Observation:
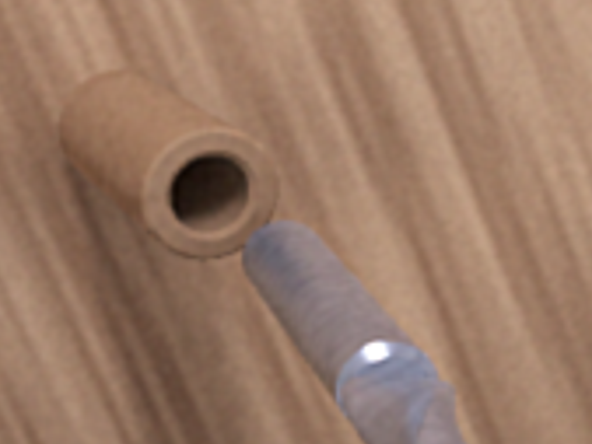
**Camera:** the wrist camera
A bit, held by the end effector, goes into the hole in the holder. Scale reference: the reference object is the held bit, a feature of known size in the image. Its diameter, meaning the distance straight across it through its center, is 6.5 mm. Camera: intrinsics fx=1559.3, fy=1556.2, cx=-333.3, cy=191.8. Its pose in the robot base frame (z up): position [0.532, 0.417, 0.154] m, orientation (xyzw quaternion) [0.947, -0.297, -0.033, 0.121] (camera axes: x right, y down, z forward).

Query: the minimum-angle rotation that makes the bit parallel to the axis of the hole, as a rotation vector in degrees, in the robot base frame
[3, 7, 0]
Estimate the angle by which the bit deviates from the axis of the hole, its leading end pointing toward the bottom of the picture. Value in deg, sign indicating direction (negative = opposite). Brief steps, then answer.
Leading end at [280, 255]
30 mm back along its center line: [394, 397]
If it were straight, that would be at [460, 388]
The difference has a component of 10.4 px toward the bottom of the picture
At about 14.55 px/mm, that's 10.4 / 14.55 = 0.7 mm
Its rear end leans asin(0.7 / 30) = 1° that way, so its leading end points toward the top of the picture
Answer: -1
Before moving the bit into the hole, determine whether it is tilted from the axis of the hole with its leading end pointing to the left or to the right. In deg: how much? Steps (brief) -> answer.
Leading end at [280, 255]
30 mm back along its center line: [394, 397]
If it were straight, that would be at [460, 388]
The difference has a component of 63.0 px to the left
At about 15.37 px/mm, that's 63.0 / 15.37 = 4.1 mm
Its rear end leans asin(4.1 / 30) = 8° that way, so its leading end points to the right
Answer: 8° right
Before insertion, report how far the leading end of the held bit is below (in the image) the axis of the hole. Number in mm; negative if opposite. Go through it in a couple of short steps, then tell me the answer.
Leading end at [280, 255], hole at [211, 195]
Gap along the axis ≈ 1.7 mm
Pushed straight in, it lands at [272, 249]
Its miss has a component of 54.2 px toward the bottom of the picture
Scale that way ≈ 11.5 px/mm
Offset = 54.2 / 11.5 = 4.7 mm
Answer: 4.7
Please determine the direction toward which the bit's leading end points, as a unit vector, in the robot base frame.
[0.13, -0.06, -0.99]
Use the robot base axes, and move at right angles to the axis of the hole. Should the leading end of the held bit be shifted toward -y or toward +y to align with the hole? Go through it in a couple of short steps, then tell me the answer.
Move to the right ≈ -5.5 mm, along [0.82, -0.57, 0.00]
Move toward the bottom of the picture ≈ -4.7 mm, along [-0.57, -0.82, 0.00]
y: -5.5 × -0.57 + -4.7 × -0.82 = 7.0 mm
Answer: +y
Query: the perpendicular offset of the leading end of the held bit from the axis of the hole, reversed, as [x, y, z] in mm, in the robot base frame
[-1.9, 7.0, 0.0]
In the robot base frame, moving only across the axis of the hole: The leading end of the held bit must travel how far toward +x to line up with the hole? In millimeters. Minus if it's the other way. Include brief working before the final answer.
Move to the right ≈ -5.5 mm, along [0.82, -0.57, 0.00]
Move toward the bottom of the picture ≈ -4.7 mm, along [-0.57, -0.82, 0.00]
x: -5.5 × 0.82 + -4.7 × -0.57 = -1.8 mm
Answer: -1.8
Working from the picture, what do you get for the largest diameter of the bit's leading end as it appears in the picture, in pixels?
65
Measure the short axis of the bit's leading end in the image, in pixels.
58
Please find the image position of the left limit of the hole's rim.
[171, 195]
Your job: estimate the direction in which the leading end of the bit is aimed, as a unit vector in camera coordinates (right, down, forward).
[0.13, -0.27, 0.95]
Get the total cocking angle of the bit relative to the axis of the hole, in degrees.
8
